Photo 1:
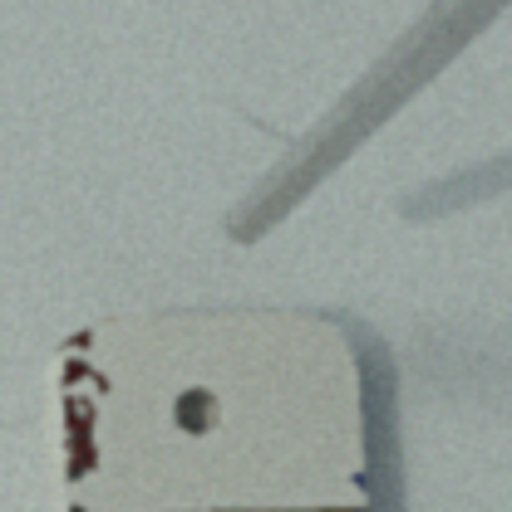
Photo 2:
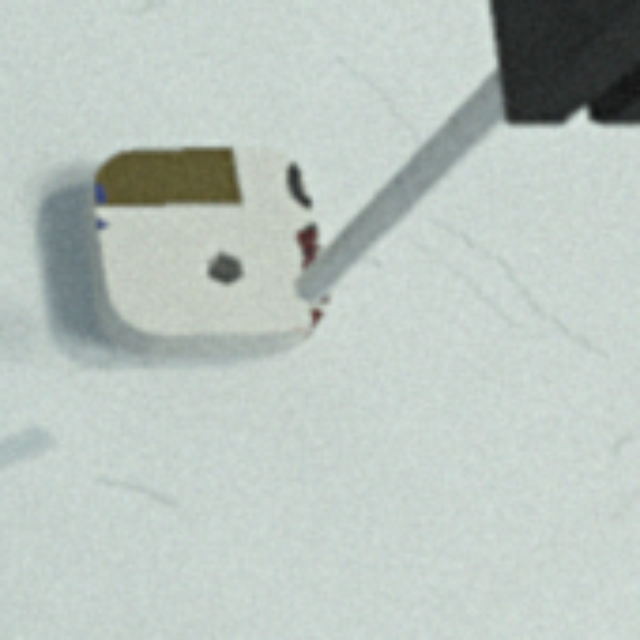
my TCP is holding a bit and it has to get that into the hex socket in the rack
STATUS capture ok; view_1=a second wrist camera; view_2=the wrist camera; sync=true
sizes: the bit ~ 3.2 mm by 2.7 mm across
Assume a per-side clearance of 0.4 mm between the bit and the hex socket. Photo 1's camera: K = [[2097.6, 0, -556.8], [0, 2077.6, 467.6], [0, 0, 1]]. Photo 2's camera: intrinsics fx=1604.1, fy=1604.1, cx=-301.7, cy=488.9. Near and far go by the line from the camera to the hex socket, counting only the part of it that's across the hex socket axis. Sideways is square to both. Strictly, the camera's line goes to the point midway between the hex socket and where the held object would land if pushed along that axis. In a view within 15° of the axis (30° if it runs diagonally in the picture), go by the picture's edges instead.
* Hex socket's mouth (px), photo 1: (199, 411)
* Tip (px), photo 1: (243, 226)
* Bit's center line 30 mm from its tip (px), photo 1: (440, 34)
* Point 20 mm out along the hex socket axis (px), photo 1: (308, 375)
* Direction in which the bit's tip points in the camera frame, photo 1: [0.00, 0.25, 0.97]
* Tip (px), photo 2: (308, 289)
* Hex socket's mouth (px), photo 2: (224, 268)
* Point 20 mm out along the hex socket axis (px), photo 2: (288, 152)
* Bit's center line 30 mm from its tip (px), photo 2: (458, 137)
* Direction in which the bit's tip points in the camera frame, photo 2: [0.00, 0.25, 0.97]
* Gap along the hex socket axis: 14.7 mm
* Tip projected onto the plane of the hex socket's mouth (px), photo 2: (258, 365)
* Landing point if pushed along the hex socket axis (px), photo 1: (169, 266)
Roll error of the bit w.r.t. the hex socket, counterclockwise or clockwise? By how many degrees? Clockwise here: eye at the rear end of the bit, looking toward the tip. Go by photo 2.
Unclear from this view: probably between 23 degrees clockwise and 6 degrees counterclockwise. I'd look again from closer, or from another side.
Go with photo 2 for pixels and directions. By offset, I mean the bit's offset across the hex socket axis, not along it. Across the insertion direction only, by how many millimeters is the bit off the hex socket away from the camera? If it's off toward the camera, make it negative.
-8.4 mm
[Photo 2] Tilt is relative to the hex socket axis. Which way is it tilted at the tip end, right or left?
left
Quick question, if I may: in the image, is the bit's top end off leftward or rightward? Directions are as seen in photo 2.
It is off 5° rightward.
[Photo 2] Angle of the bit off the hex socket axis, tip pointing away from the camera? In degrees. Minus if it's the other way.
7
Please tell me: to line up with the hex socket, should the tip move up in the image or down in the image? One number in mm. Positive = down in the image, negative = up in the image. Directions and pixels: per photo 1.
11.2
